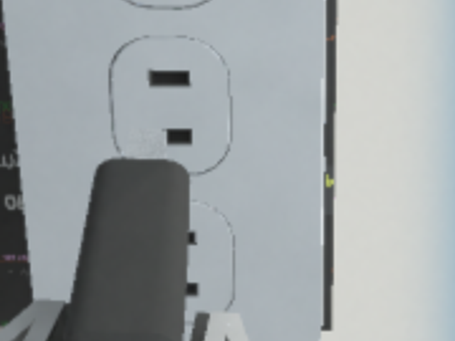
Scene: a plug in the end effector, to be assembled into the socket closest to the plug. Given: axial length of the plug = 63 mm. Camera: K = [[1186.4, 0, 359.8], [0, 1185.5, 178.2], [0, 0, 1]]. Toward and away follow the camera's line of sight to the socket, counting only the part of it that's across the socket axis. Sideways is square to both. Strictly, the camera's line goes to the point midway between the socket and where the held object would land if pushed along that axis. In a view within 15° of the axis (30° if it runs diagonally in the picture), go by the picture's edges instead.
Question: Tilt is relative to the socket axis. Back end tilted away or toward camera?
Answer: away
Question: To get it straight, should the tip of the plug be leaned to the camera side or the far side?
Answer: Lean it 5° to the far side.
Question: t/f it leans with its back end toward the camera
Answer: false
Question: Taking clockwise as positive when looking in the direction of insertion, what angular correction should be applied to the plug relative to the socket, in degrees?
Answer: -4°
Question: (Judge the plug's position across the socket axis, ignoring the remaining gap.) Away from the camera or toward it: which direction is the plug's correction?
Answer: Away from the camera.
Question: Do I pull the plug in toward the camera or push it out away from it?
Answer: Push it out away from the camera, 2.5 mm.
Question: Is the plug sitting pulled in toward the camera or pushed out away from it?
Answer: Pulled in toward the camera, 2.5 mm.
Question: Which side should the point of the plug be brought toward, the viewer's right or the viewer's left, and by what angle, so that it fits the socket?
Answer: The viewer's right, 7°
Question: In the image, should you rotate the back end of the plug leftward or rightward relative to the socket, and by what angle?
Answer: Leftward, 7°
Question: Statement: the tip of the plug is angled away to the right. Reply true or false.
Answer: false
